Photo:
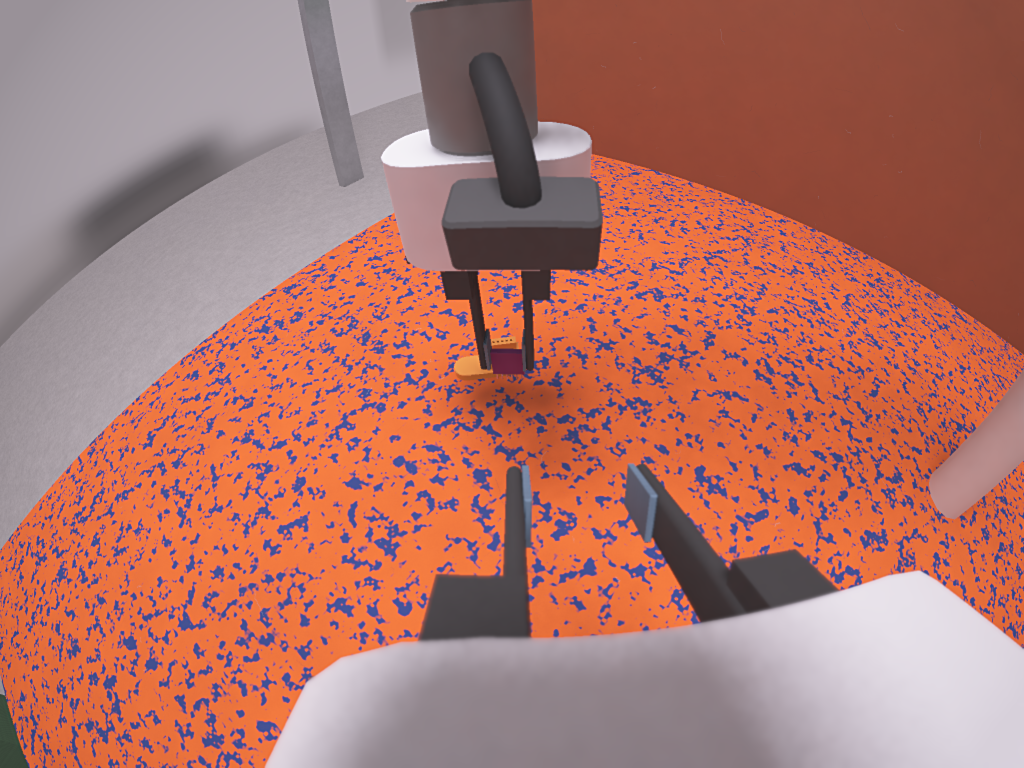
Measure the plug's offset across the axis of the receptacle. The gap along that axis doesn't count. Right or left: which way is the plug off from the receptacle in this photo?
It's off to the right.
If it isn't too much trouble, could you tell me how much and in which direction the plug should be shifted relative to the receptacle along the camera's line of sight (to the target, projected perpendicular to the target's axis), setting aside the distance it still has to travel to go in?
40.3 mm away from the camera
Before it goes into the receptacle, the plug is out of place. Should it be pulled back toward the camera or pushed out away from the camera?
Pushed out
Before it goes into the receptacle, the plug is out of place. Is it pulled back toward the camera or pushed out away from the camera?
Pulled back
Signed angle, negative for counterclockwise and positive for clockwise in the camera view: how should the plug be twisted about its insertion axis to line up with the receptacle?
-12°
